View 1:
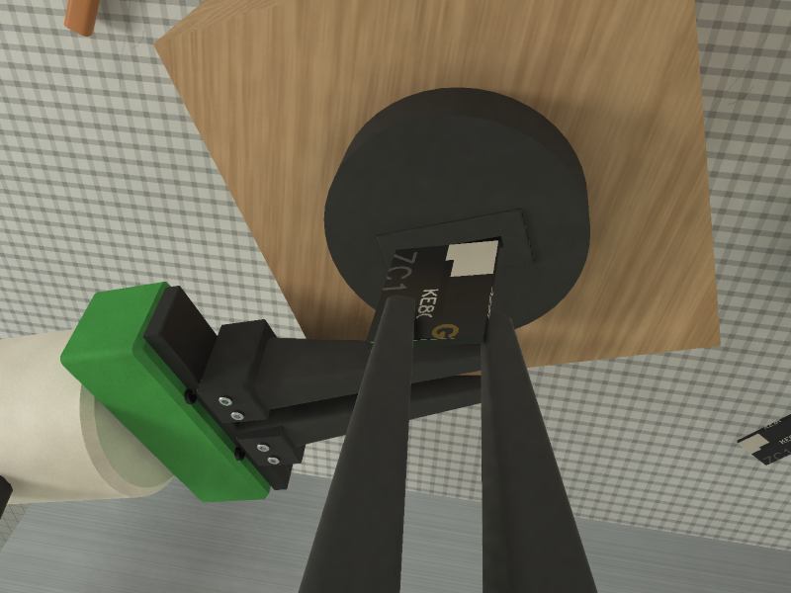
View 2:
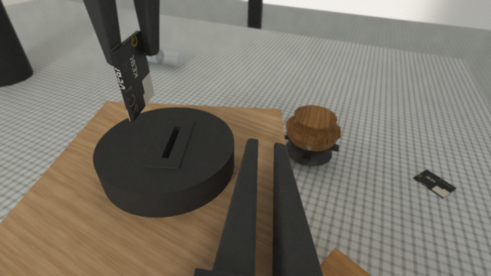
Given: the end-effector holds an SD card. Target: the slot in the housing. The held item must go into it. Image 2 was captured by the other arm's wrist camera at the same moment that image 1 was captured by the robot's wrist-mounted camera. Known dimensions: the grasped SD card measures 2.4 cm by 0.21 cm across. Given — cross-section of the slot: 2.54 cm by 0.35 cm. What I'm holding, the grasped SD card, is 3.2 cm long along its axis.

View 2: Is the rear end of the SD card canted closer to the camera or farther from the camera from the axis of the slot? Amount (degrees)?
2 deg closer
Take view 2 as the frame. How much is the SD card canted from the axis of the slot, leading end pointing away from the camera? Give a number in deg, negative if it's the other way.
2
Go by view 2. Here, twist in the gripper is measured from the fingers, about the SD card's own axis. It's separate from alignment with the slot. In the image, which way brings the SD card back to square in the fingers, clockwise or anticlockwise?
clockwise
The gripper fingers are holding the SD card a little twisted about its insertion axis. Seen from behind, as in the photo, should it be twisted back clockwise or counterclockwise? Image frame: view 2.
Clockwise
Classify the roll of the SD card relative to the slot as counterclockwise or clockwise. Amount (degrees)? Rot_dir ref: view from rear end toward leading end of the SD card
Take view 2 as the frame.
4 deg clockwise
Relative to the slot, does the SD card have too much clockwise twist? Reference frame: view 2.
Yes.
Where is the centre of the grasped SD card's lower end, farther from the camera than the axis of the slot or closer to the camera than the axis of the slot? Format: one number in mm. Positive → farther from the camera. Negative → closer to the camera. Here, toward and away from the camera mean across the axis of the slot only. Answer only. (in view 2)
7.8
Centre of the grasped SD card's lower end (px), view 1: [446, 248]
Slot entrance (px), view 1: [454, 250]
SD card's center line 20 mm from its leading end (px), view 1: [433, 303]
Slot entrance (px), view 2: [171, 141]
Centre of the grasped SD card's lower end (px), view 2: [143, 107]
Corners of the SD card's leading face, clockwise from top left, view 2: [150, 94], [154, 94], [134, 121], [129, 121]
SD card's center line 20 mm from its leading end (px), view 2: [133, 68]
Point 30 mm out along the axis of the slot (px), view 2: [162, 87]
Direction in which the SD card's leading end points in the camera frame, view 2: [-0.02, 0.77, 0.63]
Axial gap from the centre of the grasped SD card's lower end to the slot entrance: 17.4 mm
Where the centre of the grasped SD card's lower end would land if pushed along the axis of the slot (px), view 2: [149, 136]
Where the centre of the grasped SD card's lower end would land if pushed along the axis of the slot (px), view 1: [454, 208]
